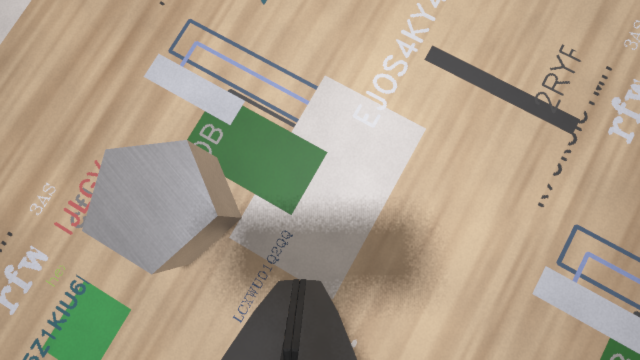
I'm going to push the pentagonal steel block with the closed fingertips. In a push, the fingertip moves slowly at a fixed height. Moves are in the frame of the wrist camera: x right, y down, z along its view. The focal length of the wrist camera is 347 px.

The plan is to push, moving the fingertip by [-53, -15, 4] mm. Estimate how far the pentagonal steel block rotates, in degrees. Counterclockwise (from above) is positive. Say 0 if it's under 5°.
-43

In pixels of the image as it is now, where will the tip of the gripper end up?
[137, 240]

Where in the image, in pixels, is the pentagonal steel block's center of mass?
[170, 203]

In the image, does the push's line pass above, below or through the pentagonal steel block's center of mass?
Below it

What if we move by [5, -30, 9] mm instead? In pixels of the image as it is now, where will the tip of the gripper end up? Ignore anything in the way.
[317, 191]

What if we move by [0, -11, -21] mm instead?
[295, 270]

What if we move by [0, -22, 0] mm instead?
[300, 218]

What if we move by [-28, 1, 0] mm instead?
[210, 291]

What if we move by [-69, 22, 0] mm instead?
[84, 356]
